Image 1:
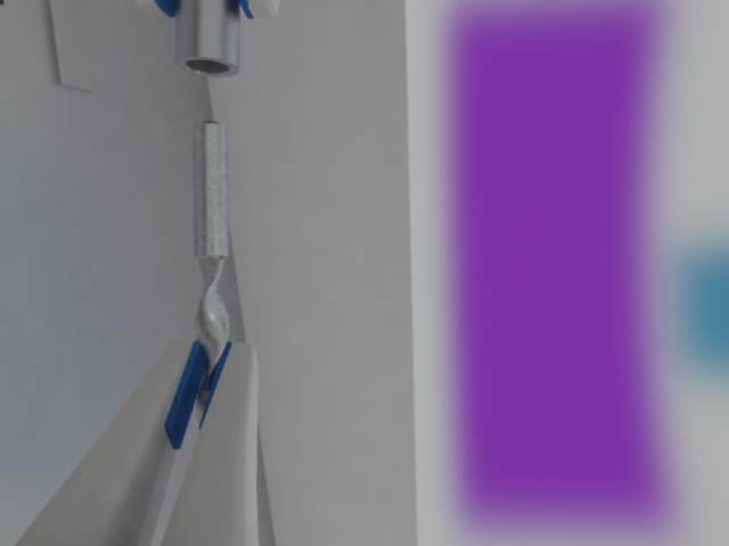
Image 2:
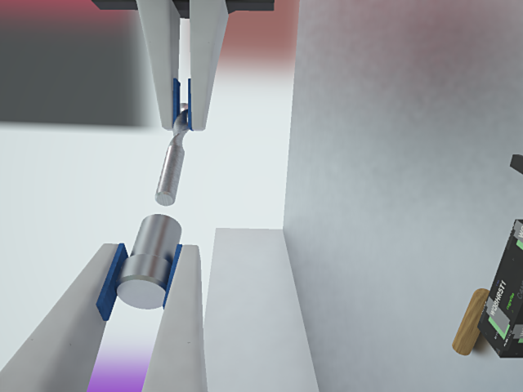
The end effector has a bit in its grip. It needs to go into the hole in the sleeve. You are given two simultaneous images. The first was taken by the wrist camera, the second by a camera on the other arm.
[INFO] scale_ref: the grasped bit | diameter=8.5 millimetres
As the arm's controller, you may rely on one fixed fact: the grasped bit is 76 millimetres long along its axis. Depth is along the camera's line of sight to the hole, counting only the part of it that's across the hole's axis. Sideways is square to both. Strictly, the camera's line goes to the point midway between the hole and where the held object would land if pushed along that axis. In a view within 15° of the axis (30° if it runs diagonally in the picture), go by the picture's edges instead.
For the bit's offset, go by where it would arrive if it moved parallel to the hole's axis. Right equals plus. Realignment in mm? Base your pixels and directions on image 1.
-0.9 mm
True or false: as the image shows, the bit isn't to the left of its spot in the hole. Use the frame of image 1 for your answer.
True
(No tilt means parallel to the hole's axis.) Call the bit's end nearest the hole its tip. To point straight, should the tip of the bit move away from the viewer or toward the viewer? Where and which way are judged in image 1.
toward
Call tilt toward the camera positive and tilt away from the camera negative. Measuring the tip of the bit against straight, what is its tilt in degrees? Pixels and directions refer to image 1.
-2°
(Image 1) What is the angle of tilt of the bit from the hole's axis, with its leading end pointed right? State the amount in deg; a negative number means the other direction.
-1
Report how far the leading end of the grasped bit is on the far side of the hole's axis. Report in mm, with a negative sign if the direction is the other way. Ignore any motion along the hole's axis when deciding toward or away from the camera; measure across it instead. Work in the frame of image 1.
-2.1
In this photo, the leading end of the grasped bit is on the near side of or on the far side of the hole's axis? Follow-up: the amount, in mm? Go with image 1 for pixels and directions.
near side, 2.1 mm
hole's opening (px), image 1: (207, 67)
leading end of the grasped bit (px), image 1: (210, 124)
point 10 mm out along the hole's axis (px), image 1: (206, 106)
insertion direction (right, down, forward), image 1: [0.03, -1.00, -0.04]
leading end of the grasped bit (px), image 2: (164, 200)
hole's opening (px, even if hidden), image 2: (161, 228)
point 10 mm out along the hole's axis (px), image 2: (166, 211)
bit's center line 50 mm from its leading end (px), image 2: (180, 132)
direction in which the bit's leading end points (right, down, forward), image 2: [0.02, 0.68, -0.73]
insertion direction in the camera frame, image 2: [-0.02, 0.66, -0.75]
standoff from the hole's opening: 14.7 mm
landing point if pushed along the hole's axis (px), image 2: (157, 225)
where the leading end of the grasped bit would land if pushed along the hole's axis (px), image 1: (211, 65)
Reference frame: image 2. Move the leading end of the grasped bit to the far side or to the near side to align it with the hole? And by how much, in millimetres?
far side, 1.1 mm
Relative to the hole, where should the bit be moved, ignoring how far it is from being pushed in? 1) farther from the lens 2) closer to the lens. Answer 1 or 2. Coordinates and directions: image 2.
1
